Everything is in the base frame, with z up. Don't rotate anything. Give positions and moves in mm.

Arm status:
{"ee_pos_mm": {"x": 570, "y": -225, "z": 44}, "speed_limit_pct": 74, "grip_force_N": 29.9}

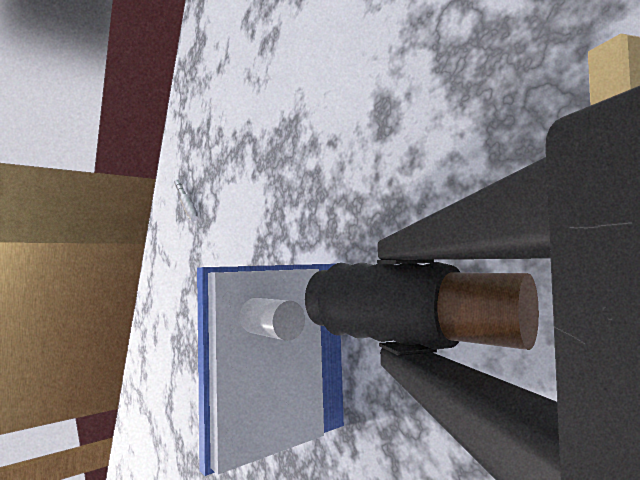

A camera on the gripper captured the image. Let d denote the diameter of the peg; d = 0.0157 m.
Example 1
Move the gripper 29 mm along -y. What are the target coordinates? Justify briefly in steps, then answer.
Now at {"x": 570, "y": -225, "z": 44}
Move by {"x": 0, "y": -29, "z": 0}
x: 570 + 0 = 570
y: -225 - 29 = -254
z: 44 + 0 = 44
Answer: {"x": 570, "y": -254, "z": 44}
